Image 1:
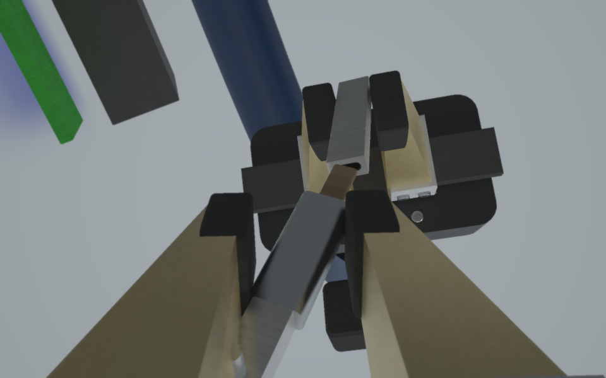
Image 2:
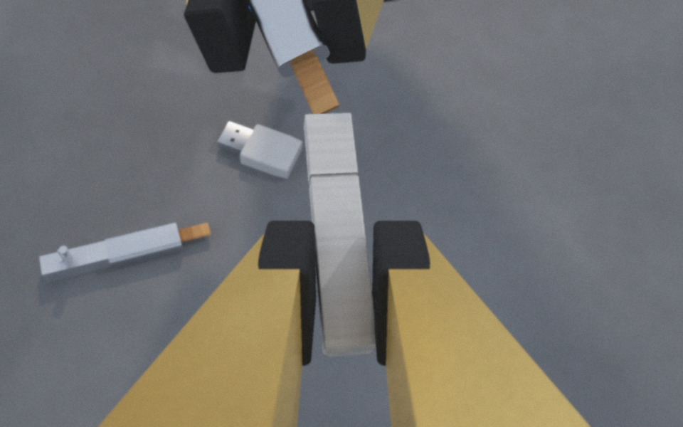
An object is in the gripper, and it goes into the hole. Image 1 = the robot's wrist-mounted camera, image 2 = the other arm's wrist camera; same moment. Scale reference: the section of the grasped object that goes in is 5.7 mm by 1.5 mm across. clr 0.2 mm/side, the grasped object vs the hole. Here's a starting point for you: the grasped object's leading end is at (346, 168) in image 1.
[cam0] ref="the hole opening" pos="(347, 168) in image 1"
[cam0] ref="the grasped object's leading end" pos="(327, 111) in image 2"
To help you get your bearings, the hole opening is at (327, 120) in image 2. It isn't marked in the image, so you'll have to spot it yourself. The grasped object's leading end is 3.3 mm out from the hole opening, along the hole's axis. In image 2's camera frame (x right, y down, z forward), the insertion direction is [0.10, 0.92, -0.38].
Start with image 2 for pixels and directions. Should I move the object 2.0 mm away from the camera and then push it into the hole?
Not yet. That move goes the wrong way. Swing the object's back end 18.0° right and 10.8° away from the camera, pivoting on its tip. Turn it 18.1° counterclockwise, as seen from its back end. Move the object 2.0 mm toward the camera. Then push it straight in.
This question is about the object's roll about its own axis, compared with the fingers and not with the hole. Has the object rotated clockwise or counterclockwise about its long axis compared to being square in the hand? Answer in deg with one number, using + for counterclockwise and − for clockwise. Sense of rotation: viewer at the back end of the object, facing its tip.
2.2
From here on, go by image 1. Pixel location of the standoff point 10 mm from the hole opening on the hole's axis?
(344, 192)
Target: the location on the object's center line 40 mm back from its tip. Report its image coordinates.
(272, 318)
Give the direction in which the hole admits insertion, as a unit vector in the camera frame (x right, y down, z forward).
[0.11, -0.57, 0.82]
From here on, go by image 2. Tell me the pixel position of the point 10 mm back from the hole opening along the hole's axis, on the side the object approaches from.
(323, 78)
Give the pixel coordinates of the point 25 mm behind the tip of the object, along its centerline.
(280, 9)
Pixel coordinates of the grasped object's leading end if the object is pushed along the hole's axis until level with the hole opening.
(328, 125)
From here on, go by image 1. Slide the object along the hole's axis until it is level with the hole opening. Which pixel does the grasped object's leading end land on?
(346, 160)
